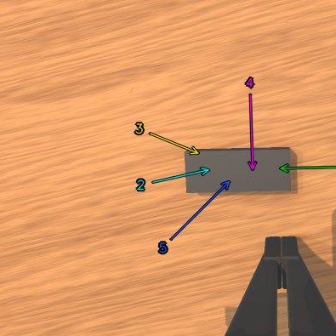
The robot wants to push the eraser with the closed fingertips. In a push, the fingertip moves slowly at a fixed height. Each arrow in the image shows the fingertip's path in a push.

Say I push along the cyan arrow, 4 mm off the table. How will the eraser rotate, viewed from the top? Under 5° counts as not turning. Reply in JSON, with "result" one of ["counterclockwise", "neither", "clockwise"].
{"result": "neither"}
